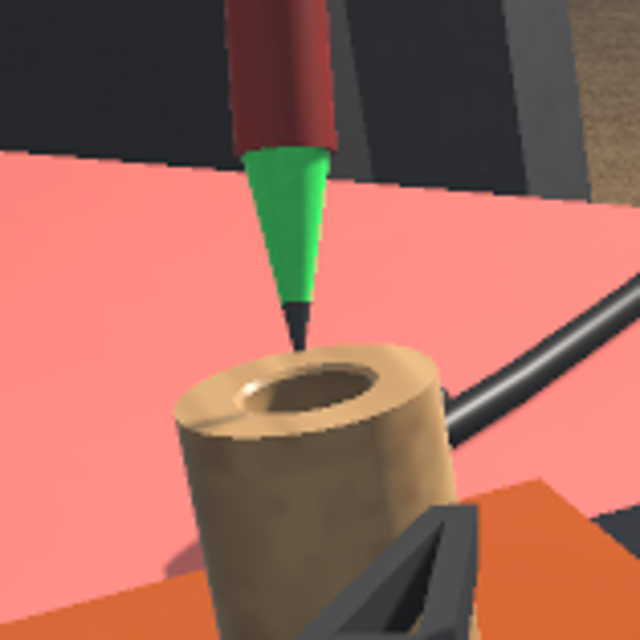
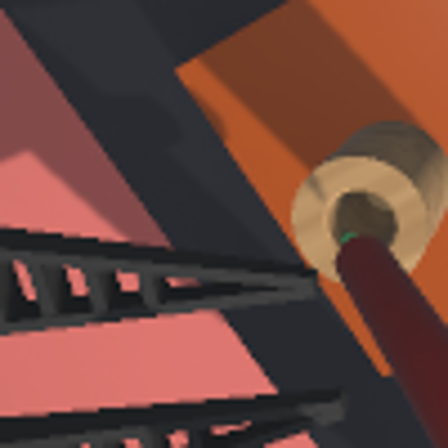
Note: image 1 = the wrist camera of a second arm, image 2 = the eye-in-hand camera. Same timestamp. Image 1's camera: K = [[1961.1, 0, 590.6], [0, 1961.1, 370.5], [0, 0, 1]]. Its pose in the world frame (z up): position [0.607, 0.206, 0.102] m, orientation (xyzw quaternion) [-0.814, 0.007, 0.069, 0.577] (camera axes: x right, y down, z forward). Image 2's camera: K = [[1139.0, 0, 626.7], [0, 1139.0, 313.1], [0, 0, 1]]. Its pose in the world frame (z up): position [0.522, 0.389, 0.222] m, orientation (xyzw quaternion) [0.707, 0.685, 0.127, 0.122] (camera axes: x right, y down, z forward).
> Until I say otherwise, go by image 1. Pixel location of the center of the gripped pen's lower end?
(299, 352)

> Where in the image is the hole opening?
(306, 387)

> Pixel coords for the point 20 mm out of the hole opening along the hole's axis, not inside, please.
(261, 139)

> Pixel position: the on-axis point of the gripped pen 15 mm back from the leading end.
(286, 159)

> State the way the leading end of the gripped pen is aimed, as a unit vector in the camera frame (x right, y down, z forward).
[0.07, 1.00, -0.05]

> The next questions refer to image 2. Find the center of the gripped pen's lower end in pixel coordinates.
(344, 233)

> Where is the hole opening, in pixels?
(360, 223)

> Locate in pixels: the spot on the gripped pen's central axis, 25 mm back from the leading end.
(377, 282)

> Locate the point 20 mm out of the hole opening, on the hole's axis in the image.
(330, 264)

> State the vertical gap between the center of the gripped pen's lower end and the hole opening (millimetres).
3

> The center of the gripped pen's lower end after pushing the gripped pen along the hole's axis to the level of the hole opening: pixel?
(349, 226)

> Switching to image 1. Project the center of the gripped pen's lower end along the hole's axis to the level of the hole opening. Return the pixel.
(306, 395)

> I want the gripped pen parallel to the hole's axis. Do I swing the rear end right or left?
Left

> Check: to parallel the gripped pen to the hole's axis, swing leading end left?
No

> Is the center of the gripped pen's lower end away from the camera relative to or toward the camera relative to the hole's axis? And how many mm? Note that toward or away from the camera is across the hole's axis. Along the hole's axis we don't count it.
2 mm toward

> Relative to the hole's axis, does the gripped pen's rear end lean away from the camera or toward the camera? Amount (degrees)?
21° away

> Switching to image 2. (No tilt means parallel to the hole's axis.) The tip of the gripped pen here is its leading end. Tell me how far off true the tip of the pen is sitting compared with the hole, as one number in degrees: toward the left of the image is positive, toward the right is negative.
22°

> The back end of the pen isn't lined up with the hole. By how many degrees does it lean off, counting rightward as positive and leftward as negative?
+22°
